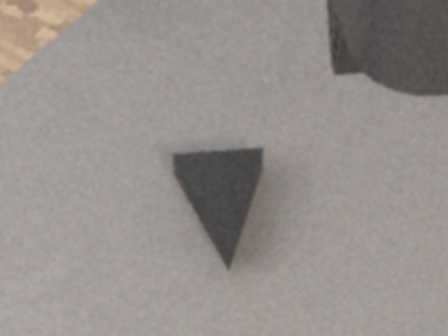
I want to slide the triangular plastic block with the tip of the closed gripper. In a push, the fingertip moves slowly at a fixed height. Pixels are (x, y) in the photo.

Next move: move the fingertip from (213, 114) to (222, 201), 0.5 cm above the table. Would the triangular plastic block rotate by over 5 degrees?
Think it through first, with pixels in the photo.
In the photo, it goes mostly down.
The center of mass is at (221, 192).
The push's line passes through the center of mass.
Pushing down, through the center of mass, slides it with almost no turn.
Answer: No.
